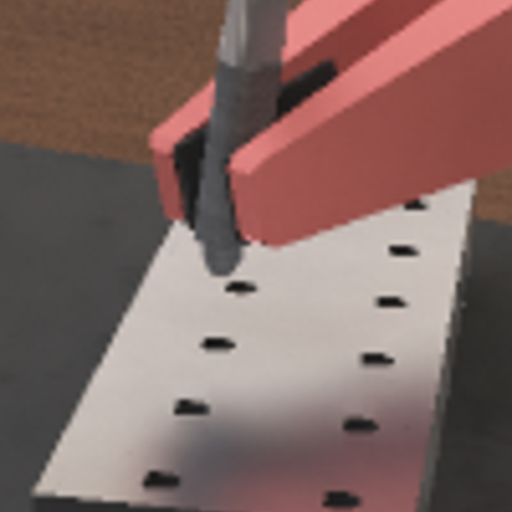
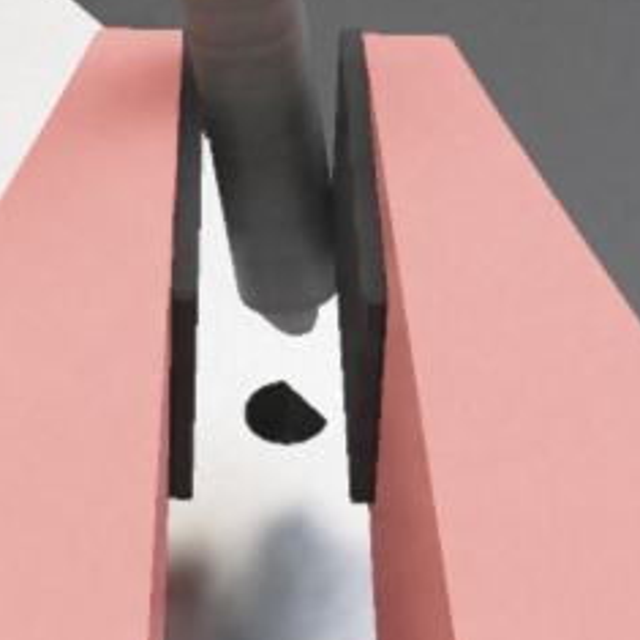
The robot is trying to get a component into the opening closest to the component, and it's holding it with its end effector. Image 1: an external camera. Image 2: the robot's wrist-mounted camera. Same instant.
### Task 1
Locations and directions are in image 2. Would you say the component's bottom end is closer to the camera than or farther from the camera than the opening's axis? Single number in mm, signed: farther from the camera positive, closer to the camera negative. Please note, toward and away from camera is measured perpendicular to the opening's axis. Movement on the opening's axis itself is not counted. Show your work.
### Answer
Image 2: leading end at (297, 318), opening at (286, 412)
Image 1: leading end at (219, 272), opening at (214, 343)
Let g be the gap along the axis, d the offset away from image 2's camera, and s the offset to the right in image 2
s ≈ 1.0 mm
In image 2 it looks 7.0 mm out along the axis: 0.67 g + 0.75 d = 7.0
In image 1 it looks 11.6 mm out along the axis: 0.95 g - 0.23 d + 0.23 s = 11.6
Solving: g = 11.7 mm, d = -1.1 mm
Answer: -1.1

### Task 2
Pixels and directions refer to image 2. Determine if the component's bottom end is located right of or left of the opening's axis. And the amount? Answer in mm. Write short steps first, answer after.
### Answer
Leading end at (297, 318), opening at (286, 412)
Gap along the axis ≈ 11.7 mm
Pushed straight in, it lands at (299, 422)
Its miss has a component of 12.8 px right
Scale that way ≈ 12.83 px/mm
Offset = 12.8 / 12.83 = 1.0 mm
Answer: Right, 1.0 mm

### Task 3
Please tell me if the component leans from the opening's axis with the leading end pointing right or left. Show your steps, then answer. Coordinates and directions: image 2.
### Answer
Leading end at (297, 318)
30 mm back along its center line: (243, 4)
If it were straight, that would be at (292, 1)
The difference has a component of 48.4 px left
At about 15.13 px/mm, that's 48.4 / 15.13 = 3.2 mm
Its top leans asin(3.2 / 30) = 6° that way, so its leading end points right
Answer: Right

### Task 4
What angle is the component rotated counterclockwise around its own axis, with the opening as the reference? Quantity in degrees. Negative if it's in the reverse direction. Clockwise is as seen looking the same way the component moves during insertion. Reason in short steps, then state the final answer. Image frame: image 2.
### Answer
Across its leading end, its midline runs from (278, 319) to (317, 316)
Matched to the opening, that would run from (282, 328) to (313, 307)
So it's rolled about 38° clockwise
Answer: -38

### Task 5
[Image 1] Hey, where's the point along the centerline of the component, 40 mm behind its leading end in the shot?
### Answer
(254, 36)

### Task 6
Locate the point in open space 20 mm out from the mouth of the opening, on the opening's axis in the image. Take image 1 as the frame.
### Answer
(222, 225)

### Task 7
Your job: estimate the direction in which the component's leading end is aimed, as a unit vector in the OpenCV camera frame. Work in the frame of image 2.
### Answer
[0.15, 0.70, 0.70]

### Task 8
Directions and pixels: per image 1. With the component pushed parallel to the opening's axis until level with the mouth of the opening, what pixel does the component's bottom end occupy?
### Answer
(215, 340)
